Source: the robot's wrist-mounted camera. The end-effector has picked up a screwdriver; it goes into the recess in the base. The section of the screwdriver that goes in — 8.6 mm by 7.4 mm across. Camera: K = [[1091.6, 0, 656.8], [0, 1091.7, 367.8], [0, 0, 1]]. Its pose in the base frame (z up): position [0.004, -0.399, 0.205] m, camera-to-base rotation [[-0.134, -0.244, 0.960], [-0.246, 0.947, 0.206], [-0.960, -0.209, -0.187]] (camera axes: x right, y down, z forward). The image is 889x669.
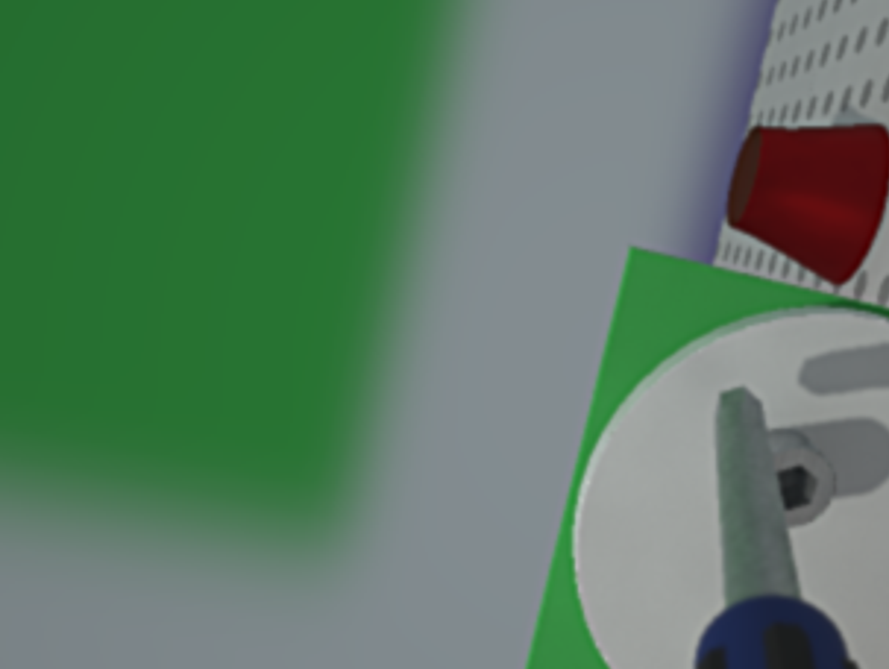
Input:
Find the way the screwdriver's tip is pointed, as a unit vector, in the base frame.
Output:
[0.99, -0.06, -0.16]
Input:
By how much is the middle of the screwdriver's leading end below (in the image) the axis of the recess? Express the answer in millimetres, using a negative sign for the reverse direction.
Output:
-15.8
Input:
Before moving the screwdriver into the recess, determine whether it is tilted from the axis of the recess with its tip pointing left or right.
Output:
right
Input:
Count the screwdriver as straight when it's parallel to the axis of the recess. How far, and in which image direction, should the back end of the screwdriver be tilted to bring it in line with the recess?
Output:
10° to the right
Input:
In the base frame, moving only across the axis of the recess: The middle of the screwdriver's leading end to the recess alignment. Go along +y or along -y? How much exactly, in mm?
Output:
12.6 mm +y
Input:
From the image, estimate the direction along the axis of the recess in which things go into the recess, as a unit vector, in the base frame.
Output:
[1.00, 0.00, 0.00]
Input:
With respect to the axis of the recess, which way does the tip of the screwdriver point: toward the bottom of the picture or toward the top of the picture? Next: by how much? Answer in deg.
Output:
1° up
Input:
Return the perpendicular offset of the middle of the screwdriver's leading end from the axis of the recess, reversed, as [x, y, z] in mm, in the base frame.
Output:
[0.0, 12.6, -14.6]
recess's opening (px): [794, 487]
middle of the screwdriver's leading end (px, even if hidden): [737, 408]
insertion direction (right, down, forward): [-0.13, -0.24, 0.96]
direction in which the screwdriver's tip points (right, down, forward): [0.03, -0.27, 0.96]
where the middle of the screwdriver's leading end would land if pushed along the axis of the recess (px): [735, 405]
